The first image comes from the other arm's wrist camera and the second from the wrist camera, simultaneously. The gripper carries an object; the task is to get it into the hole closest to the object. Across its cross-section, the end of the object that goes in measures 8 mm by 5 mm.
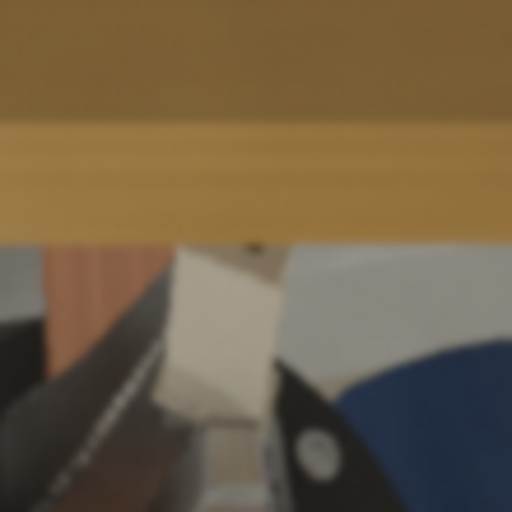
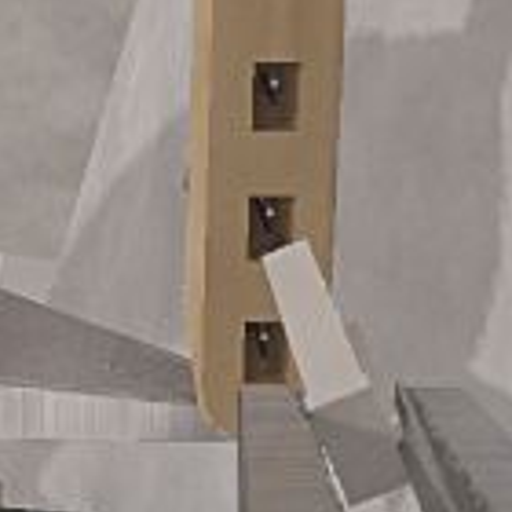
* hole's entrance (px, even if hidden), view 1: x=220, y=119
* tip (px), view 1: x=237, y=235
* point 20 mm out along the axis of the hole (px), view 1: x=193, y=253
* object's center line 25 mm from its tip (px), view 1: x=218, y=372
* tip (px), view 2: x=297, y=278
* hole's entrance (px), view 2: x=271, y=228
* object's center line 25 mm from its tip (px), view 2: x=349, y=419
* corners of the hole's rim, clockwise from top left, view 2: x=249, y=195, x=295, y=194, x=292, y=261, x=246, y=261
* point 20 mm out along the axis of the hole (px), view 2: x=300, y=319
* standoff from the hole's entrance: 17.3 mm
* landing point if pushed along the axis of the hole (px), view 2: x=272, y=204
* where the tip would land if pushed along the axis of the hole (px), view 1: x=264, y=118
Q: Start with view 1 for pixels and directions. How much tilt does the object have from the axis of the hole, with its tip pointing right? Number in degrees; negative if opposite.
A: -2
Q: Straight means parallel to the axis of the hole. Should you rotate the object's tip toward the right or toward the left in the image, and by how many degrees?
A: Toward the right, 2°
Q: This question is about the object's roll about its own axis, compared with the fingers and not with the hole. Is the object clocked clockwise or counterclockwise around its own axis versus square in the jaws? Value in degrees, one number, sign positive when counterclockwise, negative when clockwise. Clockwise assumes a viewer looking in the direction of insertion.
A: 24
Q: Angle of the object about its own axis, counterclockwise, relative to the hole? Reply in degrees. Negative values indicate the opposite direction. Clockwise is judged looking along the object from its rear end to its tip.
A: 24
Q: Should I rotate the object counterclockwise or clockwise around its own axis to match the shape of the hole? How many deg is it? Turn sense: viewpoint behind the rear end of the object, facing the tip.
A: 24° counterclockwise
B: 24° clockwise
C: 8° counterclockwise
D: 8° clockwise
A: B
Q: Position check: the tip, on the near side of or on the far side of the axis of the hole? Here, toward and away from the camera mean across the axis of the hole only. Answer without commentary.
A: far side
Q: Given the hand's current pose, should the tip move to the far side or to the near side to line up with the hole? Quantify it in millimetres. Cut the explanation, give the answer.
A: near side, 1.1 mm
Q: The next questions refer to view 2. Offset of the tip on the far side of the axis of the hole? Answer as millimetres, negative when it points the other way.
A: -2.9
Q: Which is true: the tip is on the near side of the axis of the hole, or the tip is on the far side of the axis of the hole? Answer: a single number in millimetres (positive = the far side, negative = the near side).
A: -2.9
